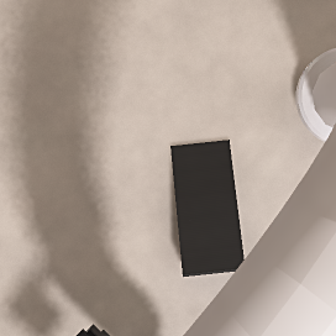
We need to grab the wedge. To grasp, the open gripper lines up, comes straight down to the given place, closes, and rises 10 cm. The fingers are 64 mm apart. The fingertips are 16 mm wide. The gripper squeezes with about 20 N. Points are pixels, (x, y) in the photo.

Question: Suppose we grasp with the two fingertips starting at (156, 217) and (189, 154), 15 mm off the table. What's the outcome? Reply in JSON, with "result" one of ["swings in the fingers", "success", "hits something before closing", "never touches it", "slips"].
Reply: {"result": "slips"}
